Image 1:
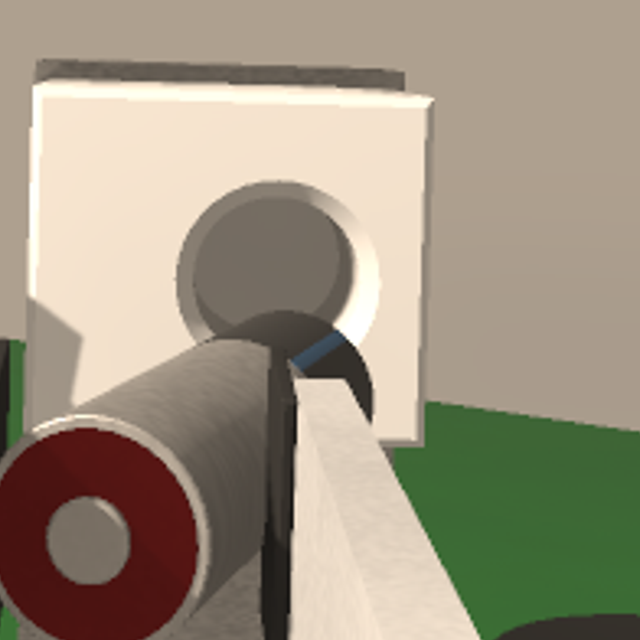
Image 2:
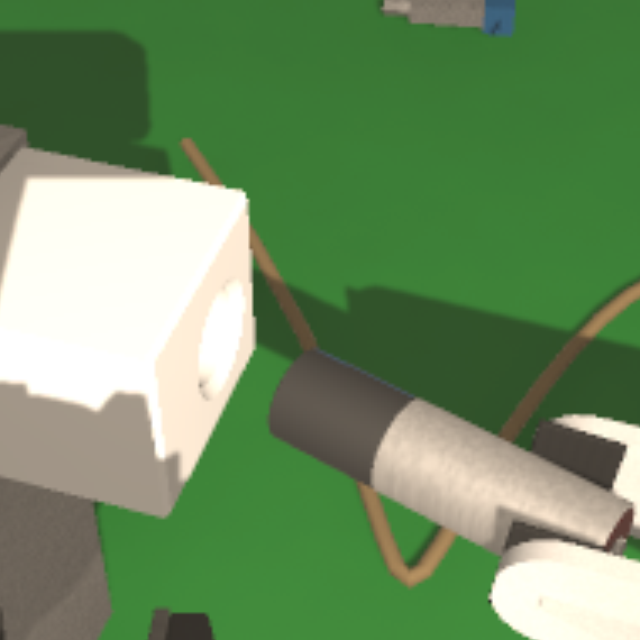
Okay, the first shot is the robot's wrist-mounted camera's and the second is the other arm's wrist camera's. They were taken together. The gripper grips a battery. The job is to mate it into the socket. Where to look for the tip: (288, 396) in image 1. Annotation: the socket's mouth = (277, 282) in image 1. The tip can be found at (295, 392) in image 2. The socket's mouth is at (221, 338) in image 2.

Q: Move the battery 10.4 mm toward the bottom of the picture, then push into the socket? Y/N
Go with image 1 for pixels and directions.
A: No. That move goes the wrong way. Tilt the battery's tail end 17° to the right, pivoting on its tip. Shift the battery 10.4 mm toward the top of the picture. Then guide it straight in.
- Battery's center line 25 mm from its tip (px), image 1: (228, 440)
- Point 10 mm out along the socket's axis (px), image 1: (283, 293)
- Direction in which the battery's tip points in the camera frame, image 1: [0.33, 0.00, 0.94]
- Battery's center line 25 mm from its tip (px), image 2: (409, 450)
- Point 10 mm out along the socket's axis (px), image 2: (273, 350)
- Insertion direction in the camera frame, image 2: [-0.96, -0.20, 0.20]
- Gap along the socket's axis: 13.9 mm
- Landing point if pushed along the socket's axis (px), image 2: (225, 376)
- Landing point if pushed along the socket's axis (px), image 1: (279, 374)
